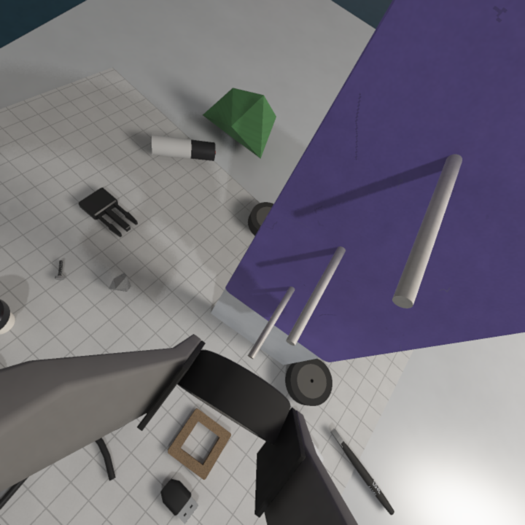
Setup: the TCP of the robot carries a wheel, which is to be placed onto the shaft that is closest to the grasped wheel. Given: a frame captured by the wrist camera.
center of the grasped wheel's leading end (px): (243, 377)
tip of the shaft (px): (250, 357)
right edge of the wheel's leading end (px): (290, 405)
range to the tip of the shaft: 13.6 cm
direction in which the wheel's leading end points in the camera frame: [0.47, -0.74, 0.47]
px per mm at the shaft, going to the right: 2.3
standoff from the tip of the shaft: 9.4 mm
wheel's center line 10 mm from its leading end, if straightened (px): (230, 400)
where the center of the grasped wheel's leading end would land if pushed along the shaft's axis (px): (255, 357)
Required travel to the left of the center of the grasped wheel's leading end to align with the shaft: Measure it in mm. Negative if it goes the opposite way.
2.0
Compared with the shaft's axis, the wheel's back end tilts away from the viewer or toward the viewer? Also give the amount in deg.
away, 0.3°
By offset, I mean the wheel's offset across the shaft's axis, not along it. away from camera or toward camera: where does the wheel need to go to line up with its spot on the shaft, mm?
away from camera, 5.2 mm
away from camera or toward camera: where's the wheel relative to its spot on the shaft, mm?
toward camera, 5.2 mm
